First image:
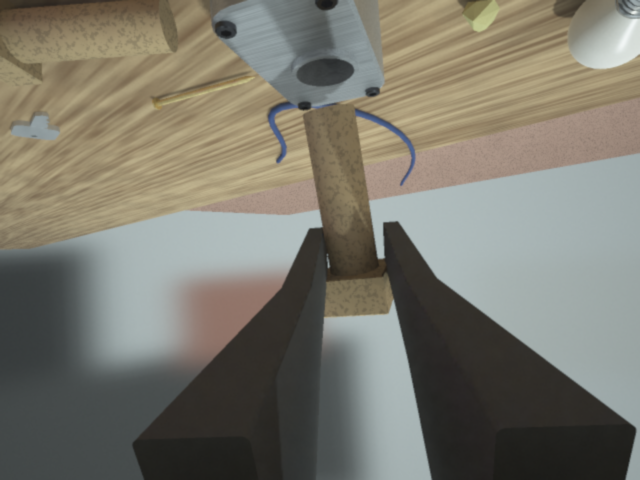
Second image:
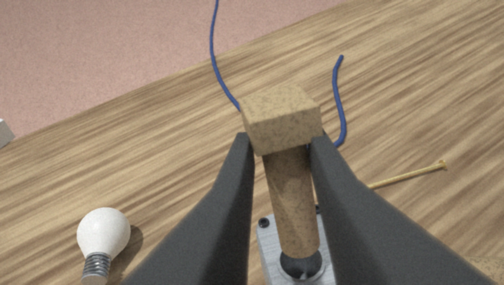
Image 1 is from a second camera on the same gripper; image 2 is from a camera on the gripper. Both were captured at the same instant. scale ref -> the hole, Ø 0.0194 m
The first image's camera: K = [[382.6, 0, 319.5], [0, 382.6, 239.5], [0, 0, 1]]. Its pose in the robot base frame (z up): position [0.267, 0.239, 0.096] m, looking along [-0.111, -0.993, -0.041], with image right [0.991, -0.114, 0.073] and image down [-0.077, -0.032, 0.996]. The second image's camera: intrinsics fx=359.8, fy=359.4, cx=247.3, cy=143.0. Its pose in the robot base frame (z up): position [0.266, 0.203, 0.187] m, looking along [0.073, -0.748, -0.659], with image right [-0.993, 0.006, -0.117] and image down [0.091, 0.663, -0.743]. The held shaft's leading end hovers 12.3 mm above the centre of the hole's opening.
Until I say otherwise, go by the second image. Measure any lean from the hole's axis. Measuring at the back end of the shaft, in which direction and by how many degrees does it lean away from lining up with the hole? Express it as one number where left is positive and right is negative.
+6°
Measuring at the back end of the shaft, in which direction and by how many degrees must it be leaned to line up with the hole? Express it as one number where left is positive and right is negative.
-6°
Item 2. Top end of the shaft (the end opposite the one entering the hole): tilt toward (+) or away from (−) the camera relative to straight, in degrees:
-12°
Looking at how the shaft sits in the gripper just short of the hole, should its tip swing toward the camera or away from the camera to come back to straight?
Its tip should swing 12° away from the camera.
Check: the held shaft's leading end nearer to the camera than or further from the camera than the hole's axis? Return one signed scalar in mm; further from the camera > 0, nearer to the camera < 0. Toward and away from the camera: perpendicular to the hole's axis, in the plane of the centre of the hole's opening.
+0.7
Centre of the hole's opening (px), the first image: x=325, y=73
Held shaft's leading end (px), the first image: x=328, y=110
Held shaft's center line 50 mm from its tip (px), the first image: x=352, y=255
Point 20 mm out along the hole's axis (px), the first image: x=329, y=132
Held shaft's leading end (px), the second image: x=300, y=243
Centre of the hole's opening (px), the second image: x=300, y=259
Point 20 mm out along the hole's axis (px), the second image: x=299, y=234
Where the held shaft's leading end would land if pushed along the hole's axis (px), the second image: x=300, y=257
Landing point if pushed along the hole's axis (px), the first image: x=325, y=74
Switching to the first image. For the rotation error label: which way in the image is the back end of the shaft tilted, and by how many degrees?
Right, 5°
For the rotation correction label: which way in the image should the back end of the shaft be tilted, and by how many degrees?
Left, 5°
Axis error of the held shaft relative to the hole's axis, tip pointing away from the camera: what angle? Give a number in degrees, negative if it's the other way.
-12
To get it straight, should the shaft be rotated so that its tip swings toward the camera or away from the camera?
Away from the camera
